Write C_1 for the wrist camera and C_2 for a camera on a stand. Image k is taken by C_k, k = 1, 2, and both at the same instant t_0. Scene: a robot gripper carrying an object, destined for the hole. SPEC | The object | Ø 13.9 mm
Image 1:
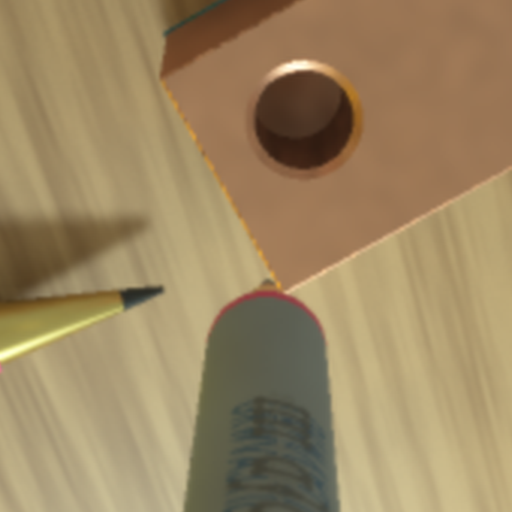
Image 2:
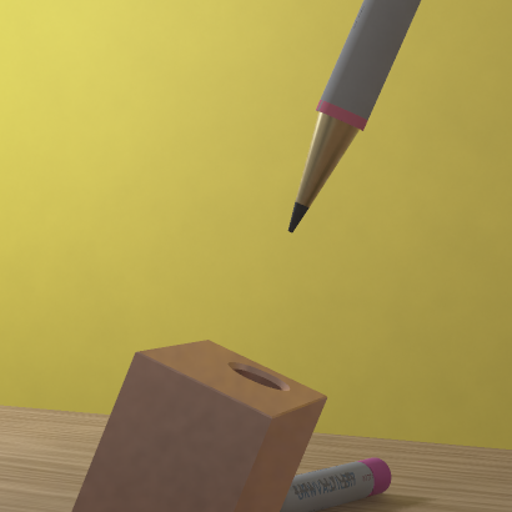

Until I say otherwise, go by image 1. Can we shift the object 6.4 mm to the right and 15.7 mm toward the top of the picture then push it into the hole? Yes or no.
No. Tilt the object's tail end 2° to the right, pivoting on its leading end. Then make that move, and push it straight in.
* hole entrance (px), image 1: (304, 121)
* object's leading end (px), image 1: (268, 284)
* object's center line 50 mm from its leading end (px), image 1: (265, 393)
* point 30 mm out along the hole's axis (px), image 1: (314, 156)
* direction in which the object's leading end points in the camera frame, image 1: [0.01, -0.26, 0.97]
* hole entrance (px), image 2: (259, 376)
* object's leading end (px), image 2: (290, 232)
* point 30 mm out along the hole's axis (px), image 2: (302, 270)
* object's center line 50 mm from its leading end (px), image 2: (366, 59)
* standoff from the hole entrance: 36.4 mm
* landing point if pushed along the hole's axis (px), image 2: (239, 355)
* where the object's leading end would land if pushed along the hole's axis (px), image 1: (260, 226)

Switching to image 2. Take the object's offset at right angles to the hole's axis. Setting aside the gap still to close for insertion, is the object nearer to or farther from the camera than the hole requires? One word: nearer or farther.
farther

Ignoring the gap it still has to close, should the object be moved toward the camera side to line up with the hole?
Yes
